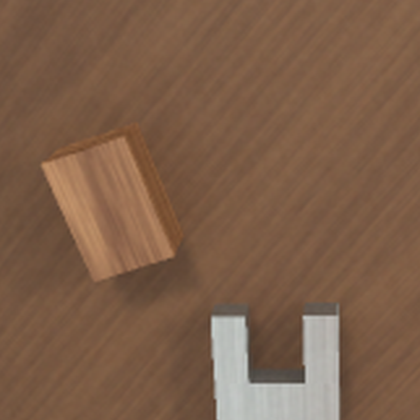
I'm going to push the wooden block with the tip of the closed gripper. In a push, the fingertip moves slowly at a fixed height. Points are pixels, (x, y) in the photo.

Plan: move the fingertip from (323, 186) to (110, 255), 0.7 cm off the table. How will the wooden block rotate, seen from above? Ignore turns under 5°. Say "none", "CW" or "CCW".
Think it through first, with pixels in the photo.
In the photo, it goes mostly left.
The center of mass is at (115, 201).
The push's line passes below the center of mass.
Pushing left, below the center of mass, turns it clockwise.
Answer: CW
